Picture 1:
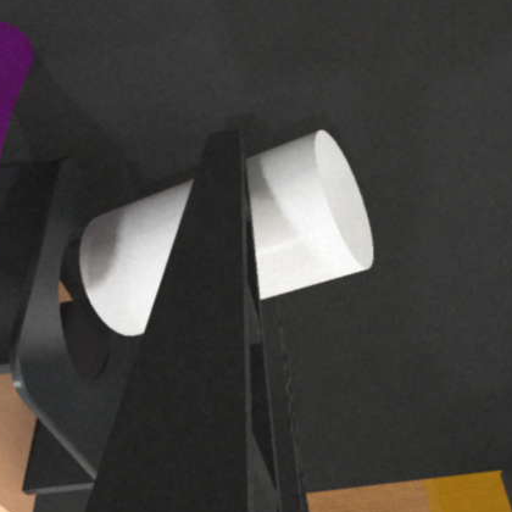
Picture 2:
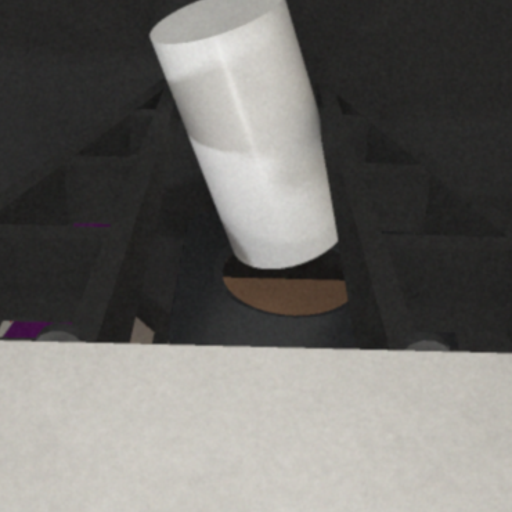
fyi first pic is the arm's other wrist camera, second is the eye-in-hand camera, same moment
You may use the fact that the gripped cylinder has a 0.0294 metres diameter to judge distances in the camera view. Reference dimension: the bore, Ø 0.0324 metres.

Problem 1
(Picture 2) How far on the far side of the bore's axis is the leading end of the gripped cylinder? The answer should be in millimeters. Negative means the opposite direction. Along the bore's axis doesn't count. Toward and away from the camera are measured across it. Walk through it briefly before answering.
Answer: Picture 2: tip at (289, 228), bore at (291, 269)
Picture 1: tip at (121, 273), bore at (91, 306)
Let g be the gap along the axis, d the offset away from picture 2's camera, and s the offset to the right in picture 2
s ≈ -0.9 mm
In picture 2 it looks 9.7 mm out along the axis: 0.83 g + 0.55 d = 9.7
In picture 1 it looks -6.6 mm across the axis (down is positive): -0.75 d + 0.66 s = -6.6
Solving: g = 6.4 mm, d = 8.0 mm
Answer: 8.0

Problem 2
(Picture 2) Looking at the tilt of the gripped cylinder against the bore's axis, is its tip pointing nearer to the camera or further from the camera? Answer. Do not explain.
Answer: further

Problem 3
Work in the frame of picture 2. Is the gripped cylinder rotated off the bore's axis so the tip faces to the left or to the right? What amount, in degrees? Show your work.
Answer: Tip at (289, 228)
50 mm back along its center line: (226, 42)
If it were straight, that would be at (299, 27)
The difference has a component of 72.2 px to the left
At about 4.63 px/mm, that's 72.2 / 4.63 = 15.6 mm
Its rear end leans asin(15.6 / 50) = 18° that way, so its tip points to the right
Answer: right, 18°
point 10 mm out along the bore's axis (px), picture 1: (133, 300)
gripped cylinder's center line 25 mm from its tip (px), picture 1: (211, 243)
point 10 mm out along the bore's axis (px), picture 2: (293, 232)
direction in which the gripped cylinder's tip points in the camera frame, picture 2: [0.29, 0.86, 0.42]
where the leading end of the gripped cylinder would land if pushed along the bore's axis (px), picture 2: (288, 250)
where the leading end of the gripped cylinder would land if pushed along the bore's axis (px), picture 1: (95, 277)

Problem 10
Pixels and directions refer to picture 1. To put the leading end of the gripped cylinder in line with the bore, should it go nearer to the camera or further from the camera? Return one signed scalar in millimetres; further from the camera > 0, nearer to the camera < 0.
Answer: -4.8
